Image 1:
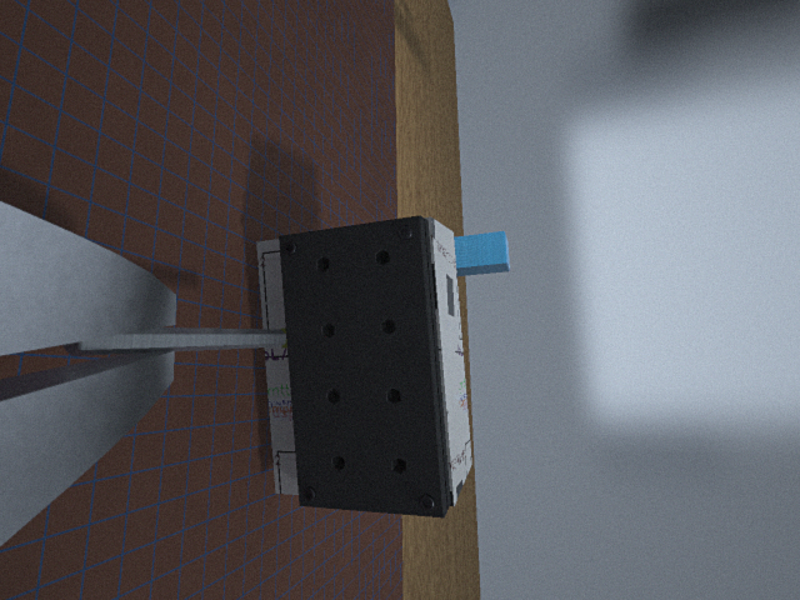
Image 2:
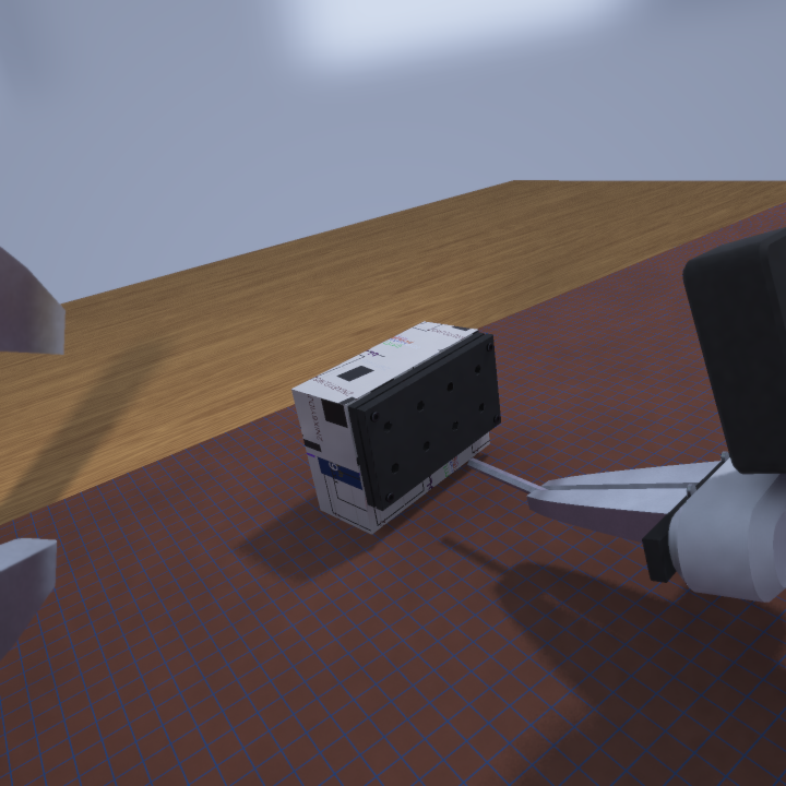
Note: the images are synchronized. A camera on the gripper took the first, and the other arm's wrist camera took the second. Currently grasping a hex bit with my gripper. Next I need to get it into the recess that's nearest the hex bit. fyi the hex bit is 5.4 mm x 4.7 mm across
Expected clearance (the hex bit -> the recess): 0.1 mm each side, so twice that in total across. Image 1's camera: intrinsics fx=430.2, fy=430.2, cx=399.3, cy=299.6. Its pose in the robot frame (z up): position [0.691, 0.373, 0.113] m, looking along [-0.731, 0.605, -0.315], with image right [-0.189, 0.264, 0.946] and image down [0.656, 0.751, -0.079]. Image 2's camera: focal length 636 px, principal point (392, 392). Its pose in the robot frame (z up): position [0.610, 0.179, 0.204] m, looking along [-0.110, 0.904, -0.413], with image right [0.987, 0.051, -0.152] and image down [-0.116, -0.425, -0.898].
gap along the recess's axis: 28.7 mm
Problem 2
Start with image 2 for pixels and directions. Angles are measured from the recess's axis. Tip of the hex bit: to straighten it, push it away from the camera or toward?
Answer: Toward
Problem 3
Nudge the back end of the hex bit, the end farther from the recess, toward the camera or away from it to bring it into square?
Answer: Away from it
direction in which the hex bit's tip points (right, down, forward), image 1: [0.34, 0.07, 0.94]
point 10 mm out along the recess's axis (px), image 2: (441, 451)
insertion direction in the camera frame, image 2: [-0.72, -0.19, 0.67]
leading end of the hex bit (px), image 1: (280, 338)
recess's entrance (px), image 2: (426, 446)
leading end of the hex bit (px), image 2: (470, 462)
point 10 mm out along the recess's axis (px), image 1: (314, 332)
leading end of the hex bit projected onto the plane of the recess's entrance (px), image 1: (324, 330)
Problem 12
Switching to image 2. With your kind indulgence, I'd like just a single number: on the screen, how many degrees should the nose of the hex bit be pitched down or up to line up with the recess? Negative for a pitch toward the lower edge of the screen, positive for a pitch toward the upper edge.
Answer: -4°
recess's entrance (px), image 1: (327, 330)
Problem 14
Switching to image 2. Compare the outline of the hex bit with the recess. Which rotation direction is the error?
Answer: Clockwise
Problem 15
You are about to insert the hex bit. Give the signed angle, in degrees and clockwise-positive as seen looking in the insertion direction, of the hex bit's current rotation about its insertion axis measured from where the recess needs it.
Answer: +8°
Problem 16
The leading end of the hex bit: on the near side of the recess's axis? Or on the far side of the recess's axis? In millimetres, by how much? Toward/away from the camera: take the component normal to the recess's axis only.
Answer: far side, 0.8 mm
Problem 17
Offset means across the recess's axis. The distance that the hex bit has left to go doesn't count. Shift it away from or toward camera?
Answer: Toward
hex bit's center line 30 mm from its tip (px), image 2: (518, 483)
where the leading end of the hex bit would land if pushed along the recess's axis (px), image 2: (427, 448)
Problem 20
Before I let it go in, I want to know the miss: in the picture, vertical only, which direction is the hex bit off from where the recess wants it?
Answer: Down
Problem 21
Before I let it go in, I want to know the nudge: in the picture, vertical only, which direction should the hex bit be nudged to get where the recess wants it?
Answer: Up
